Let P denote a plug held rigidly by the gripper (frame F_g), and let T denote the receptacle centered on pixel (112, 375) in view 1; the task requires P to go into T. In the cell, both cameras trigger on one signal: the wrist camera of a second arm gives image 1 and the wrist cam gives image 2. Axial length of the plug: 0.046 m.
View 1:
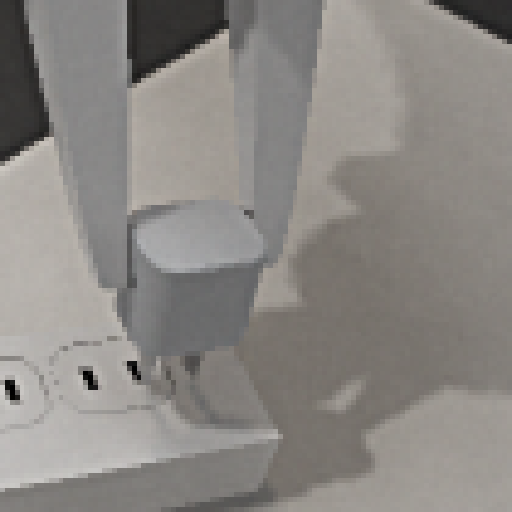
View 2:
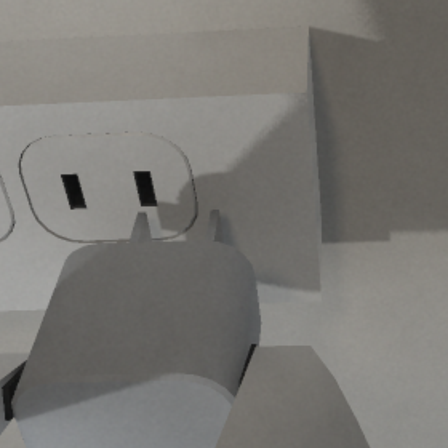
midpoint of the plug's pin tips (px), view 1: (166, 374)
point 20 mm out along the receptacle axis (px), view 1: (125, 319)
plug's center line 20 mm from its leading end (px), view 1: (179, 316)
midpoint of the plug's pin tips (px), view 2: (181, 224)
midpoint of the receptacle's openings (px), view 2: (109, 190)
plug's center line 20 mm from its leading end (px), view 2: (163, 303)
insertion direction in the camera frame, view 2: [0.03, -0.62, 0.79]
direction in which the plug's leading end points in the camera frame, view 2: [0.04, -0.59, 0.81]
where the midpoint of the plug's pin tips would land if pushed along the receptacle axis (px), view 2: (183, 211)
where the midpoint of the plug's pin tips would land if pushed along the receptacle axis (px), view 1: (163, 383)
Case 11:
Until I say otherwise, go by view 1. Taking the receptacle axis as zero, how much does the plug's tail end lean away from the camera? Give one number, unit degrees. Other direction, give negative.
2
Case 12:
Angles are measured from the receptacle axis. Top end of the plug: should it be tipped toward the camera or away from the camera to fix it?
toward
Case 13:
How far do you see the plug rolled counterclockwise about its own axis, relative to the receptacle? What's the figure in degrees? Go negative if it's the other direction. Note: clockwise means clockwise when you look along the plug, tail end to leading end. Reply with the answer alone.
0
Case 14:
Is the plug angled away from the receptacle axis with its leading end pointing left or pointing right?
right
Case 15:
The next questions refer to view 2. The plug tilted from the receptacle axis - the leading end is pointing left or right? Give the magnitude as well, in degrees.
1 degree right
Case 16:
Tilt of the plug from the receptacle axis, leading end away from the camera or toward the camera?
away
